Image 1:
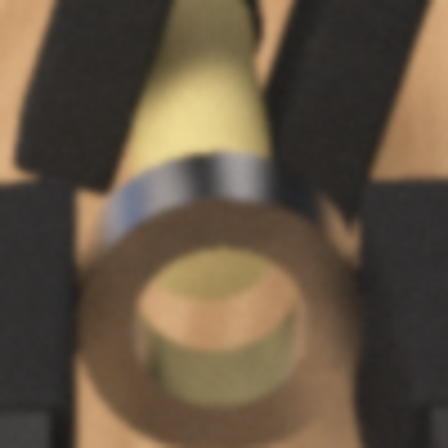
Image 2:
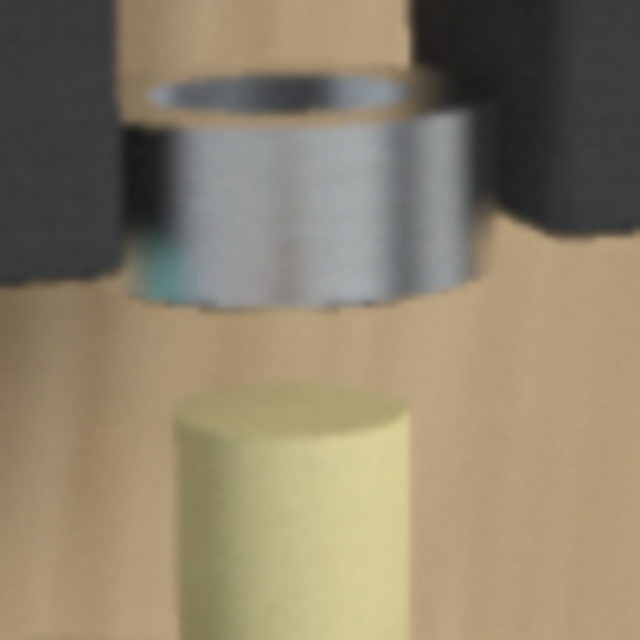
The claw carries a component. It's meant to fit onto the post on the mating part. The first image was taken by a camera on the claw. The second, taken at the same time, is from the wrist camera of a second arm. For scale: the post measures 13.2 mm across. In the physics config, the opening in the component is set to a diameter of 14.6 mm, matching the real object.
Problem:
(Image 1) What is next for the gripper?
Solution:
It's lined up and straight, so slide it straight on.
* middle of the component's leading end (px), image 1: [216, 275]
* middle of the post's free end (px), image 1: [207, 235]
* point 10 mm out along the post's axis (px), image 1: [211, 286]
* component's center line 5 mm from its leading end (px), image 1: [218, 302]
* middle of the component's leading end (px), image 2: [282, 266]
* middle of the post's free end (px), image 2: [291, 409]
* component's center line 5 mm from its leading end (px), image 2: [281, 178]
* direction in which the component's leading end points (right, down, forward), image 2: [0.02, 0.98, 0.22]
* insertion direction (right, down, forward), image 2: [0.01, 0.98, 0.22]
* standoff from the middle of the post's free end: 0.8 cm
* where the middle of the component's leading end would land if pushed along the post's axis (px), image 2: [284, 410]
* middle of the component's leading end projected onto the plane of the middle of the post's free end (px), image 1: [212, 234]
